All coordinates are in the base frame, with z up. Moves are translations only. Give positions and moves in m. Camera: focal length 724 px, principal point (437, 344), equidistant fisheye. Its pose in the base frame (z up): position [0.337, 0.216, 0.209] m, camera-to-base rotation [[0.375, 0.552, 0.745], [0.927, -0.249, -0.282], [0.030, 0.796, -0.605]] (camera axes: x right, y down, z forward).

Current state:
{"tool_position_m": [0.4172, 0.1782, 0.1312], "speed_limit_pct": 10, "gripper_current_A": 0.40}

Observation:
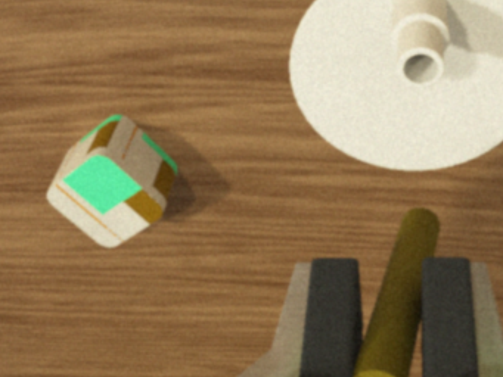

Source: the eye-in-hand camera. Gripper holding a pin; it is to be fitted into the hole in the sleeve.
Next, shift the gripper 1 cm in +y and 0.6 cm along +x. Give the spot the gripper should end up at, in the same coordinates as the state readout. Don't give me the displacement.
[0.4232, 0.1882, 0.1312]
